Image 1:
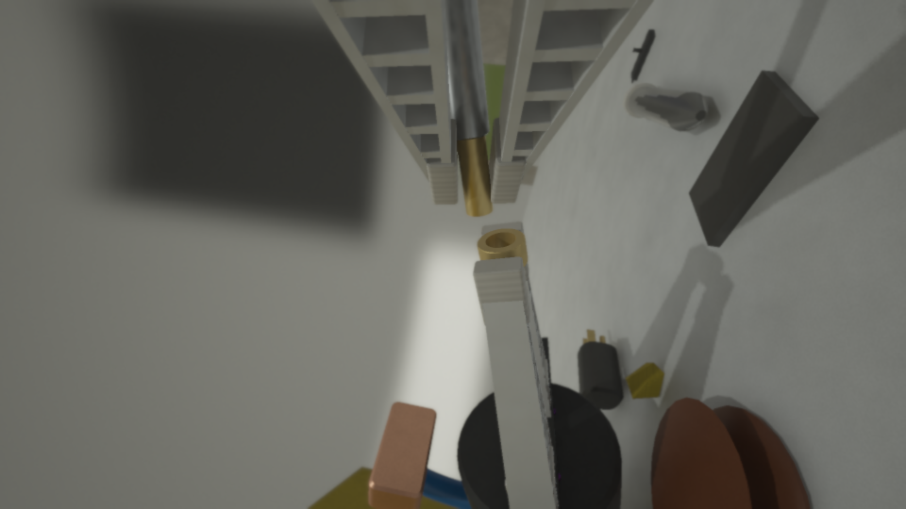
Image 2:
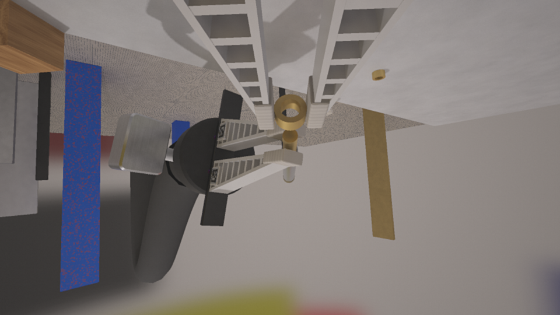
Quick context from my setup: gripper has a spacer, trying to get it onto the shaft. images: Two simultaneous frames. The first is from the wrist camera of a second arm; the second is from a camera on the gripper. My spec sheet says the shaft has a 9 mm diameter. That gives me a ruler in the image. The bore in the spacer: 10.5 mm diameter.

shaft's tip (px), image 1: (479, 210)
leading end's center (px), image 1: (500, 239)
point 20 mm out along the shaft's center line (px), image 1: (485, 261)
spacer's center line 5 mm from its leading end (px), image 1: (502, 252)
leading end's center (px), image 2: (290, 116)
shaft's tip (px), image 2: (290, 135)
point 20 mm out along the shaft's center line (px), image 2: (290, 120)
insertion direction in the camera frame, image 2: [0.03, 0.29, 0.96]
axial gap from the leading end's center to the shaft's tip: 11.4 mm
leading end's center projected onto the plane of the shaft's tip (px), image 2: (289, 125)
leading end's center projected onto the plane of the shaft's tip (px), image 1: (497, 209)
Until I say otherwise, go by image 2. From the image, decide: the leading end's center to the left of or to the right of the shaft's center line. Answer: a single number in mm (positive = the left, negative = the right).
0.3
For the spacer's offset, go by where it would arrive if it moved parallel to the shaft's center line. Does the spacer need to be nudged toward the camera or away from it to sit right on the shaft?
Toward it
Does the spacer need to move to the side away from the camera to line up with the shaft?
No
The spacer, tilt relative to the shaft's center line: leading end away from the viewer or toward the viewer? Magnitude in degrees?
4 degrees toward
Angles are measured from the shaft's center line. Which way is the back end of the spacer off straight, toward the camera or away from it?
Away from the camera, by 4°.
